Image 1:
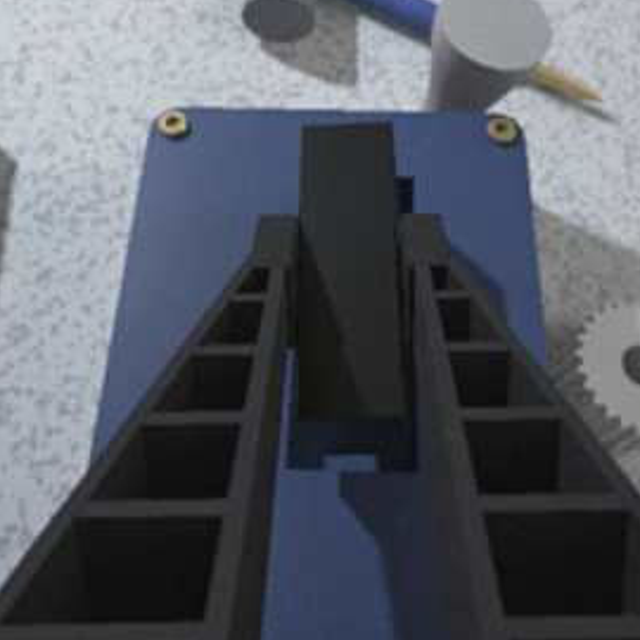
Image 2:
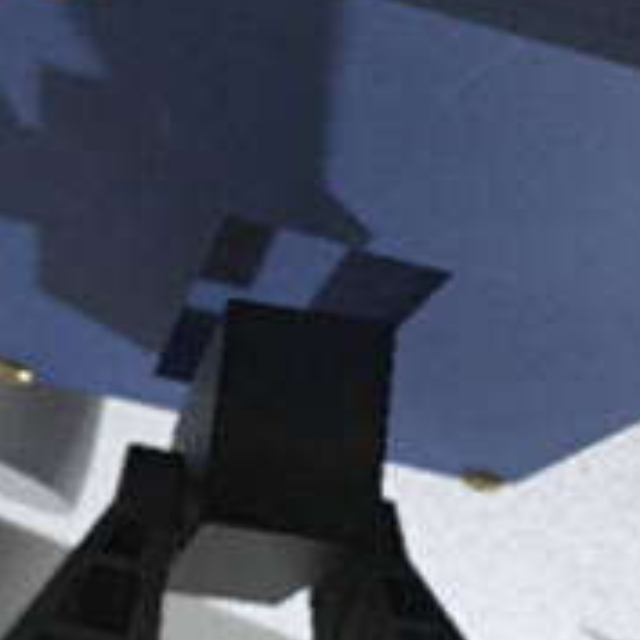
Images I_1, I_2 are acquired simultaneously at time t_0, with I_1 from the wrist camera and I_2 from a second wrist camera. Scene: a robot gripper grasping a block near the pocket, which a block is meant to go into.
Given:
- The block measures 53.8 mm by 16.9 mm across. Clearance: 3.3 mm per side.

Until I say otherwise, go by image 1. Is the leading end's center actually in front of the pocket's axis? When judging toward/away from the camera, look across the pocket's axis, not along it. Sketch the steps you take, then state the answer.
Image 1: leading end at (357, 306), pocket at (355, 309)
Image 2: leading end at (268, 380), pocket at (278, 332)
Let g be the gap along the axis, d the offset away from image 1's camera, and s the offset to the right in image 1
s ≈ 0.4 mm
In image 1 it looks 0.4 mm out along the axis: 0.37 g + 0.93 d = 0.4
In image 2 it looks 5.7 mm out along the axis: 0.94 g + 0.33 d - 0.04 s = 5.7
Solving: g = 6.9 mm, d = -2.3 mm
=> yes
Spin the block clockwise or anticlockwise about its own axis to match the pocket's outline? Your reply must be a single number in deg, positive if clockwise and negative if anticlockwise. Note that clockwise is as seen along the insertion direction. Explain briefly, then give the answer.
Across its leading end, its midline runs from (315, 308) to (400, 305)
Matched to the pocket, that would run from (315, 307) to (400, 306)
So it's rolled about 2° anticlockwise
=> 2
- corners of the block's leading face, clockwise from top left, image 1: (316, 186), (395, 182), (407, 451), (313, 454)
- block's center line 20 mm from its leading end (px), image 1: (349, 261)
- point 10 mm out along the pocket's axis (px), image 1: (355, 288)
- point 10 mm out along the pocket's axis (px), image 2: (262, 411)
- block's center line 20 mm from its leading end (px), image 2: (248, 551)
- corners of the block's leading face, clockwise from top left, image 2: (232, 297), (392, 322), (294, 441), (176, 423)
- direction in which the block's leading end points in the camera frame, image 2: [0.11, -0.94, 0.32]
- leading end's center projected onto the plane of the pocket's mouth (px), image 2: (278, 326)
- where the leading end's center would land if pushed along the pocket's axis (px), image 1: (357, 320)
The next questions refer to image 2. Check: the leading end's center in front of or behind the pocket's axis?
in front
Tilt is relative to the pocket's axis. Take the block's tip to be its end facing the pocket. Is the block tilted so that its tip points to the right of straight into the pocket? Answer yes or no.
no
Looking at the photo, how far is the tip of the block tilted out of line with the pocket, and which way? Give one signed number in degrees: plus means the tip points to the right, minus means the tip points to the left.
-4°
